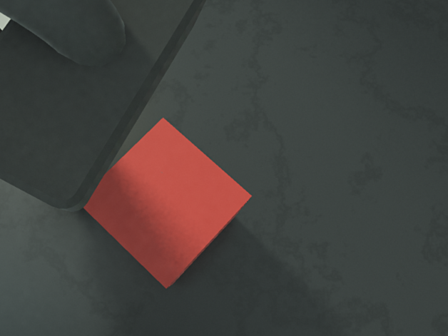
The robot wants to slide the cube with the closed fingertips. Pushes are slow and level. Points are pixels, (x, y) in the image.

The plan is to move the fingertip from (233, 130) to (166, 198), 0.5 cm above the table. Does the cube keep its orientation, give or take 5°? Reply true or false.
false
